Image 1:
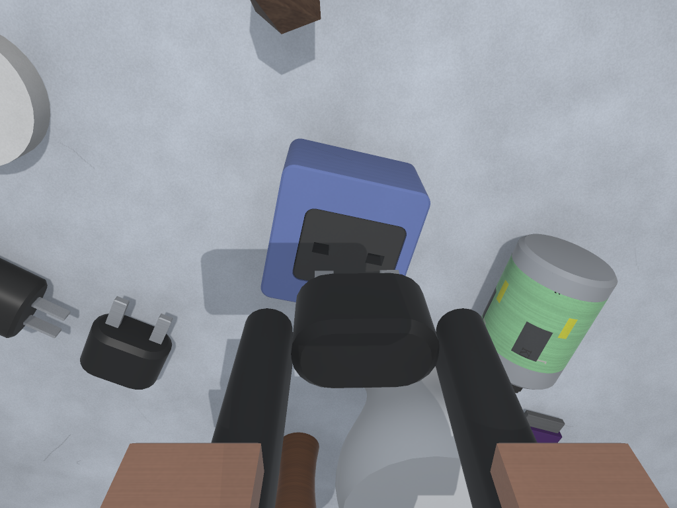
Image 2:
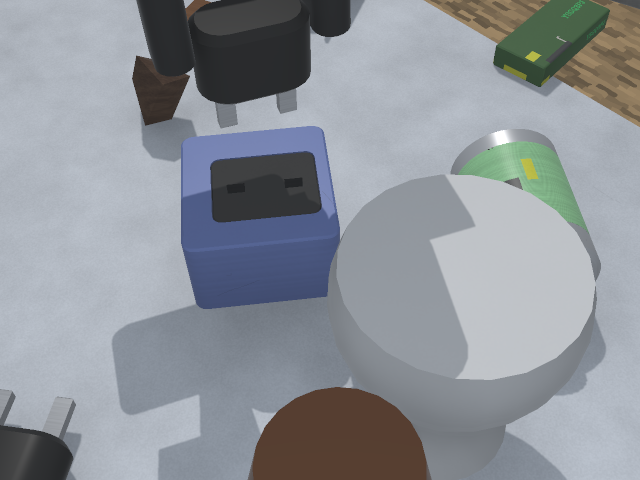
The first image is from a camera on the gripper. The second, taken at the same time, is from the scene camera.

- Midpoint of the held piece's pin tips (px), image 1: [356, 274]
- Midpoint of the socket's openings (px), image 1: [348, 254]
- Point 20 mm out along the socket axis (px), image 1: [350, 280]
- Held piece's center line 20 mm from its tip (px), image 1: [360, 308]
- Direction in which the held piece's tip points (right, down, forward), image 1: [-0.02, -0.48, 0.88]
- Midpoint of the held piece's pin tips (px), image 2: [257, 116]
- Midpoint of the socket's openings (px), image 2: [264, 185]
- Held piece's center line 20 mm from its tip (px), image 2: [253, 71]
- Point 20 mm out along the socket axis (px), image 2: [260, 147]
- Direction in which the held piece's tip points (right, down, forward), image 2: [0.01, 0.63, 0.77]
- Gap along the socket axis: 28 mm
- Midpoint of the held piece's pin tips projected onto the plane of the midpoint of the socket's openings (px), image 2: [263, 171]
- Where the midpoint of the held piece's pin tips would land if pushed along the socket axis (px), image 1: [353, 237]
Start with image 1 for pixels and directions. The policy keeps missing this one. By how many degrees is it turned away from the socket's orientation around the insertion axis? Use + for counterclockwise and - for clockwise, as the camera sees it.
13°
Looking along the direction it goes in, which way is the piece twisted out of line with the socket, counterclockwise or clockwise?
It's twisted 13° counterclockwise out of line.
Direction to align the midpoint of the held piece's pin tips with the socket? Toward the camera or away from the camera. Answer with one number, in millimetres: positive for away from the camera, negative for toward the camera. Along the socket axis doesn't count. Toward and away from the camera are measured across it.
7
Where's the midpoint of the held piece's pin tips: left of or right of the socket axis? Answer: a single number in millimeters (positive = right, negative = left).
2
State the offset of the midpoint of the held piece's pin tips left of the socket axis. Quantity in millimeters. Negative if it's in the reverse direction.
-2
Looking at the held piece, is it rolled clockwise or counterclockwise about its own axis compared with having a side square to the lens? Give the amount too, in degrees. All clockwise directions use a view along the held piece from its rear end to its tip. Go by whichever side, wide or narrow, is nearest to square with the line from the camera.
Clockwise, 7°
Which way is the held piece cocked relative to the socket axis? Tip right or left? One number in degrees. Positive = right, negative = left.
-1
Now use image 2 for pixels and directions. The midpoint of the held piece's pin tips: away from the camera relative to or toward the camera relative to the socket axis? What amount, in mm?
Away, 7 mm
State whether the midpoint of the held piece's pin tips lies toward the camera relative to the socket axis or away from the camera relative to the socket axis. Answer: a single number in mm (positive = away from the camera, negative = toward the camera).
7
